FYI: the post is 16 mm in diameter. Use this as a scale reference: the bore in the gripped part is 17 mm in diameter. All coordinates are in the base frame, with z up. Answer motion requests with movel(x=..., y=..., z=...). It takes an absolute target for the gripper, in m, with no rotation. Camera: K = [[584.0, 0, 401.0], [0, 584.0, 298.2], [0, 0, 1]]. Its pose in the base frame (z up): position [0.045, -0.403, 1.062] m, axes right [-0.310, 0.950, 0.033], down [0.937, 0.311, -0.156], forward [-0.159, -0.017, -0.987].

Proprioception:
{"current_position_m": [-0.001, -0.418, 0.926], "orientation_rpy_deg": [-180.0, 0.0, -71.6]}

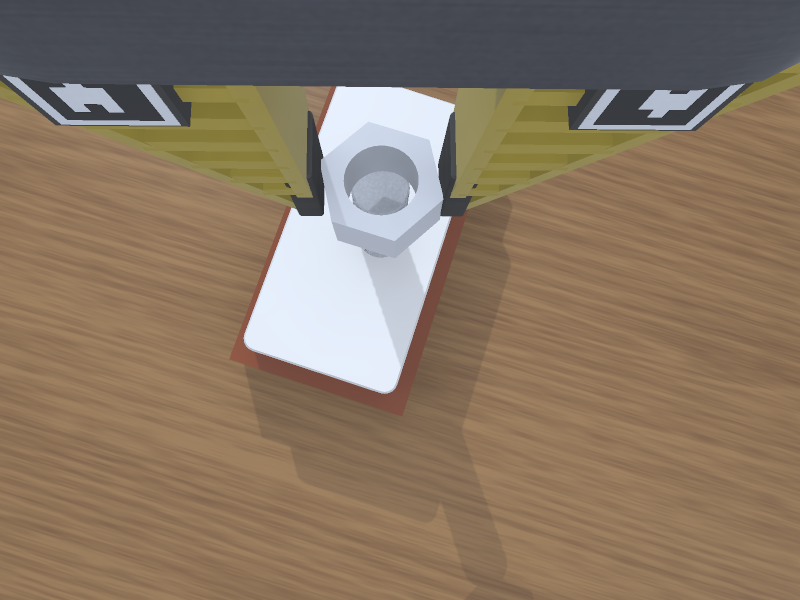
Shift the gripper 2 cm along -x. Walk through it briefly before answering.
Now at [-0.001, -0.418, 0.926]
Move by [-0.020, 0.000, 0.000]
x: -0.001 - 0.020 = -0.021
y: -0.418 + 0.000 = -0.418
z: 0.926 + 0.000 = 0.926
Answer: movel(x=-0.021, y=-0.418, z=0.926)
